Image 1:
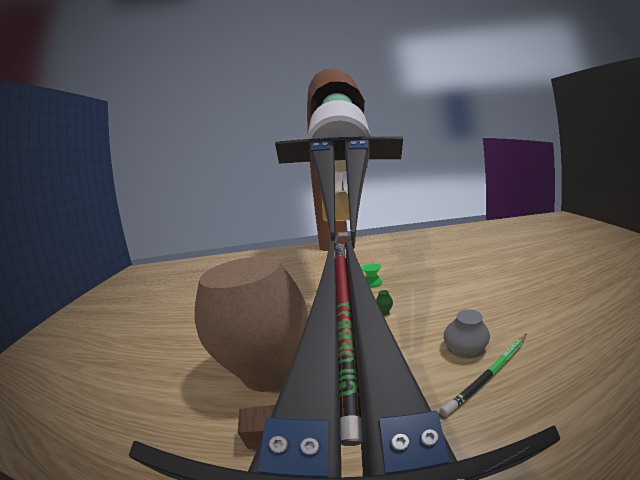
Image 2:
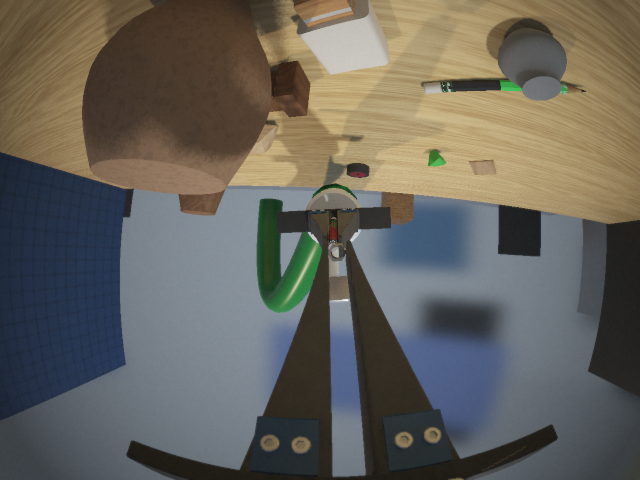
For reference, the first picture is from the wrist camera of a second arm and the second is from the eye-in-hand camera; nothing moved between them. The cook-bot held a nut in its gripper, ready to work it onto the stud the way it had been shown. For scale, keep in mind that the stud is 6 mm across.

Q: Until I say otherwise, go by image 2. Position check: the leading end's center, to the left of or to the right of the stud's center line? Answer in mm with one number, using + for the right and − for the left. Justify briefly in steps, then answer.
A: Leading end at (337, 251), stud at (332, 247)
Gap along the axis ≈ 3.9 mm
Pushed straight on, it lands at (337, 249)
Its miss has a component of 4.5 px to the right
Scale that way ≈ 1.64 px/mm
Offset = 4.5 / 1.64 = 2.7 mm
Answer: 2.7
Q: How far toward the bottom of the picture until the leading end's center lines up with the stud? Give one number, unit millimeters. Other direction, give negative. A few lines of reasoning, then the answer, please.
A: Leading end at (337, 251), stud at (332, 247)
Gap along the axis ≈ 3.9 mm
Pushed straight on, it lands at (337, 249)
Its miss has a component of 2.1 px toward the bottom of the picture
Scale that way ≈ 1.59 px/mm
Offset = 2.1 / 1.59 = 1.3 mm
Answer: -1.3
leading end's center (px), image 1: (343, 242)
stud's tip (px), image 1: (339, 248)
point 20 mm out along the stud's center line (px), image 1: (338, 232)
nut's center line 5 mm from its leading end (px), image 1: (342, 239)
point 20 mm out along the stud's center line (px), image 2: (332, 256)
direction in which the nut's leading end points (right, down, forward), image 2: [0.13, -0.14, 0.98]
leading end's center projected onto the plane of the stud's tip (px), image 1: (344, 246)
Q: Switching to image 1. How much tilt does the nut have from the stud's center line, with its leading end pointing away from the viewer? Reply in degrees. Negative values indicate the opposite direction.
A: -5
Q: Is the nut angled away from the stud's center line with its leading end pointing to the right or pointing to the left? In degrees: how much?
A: 5° right
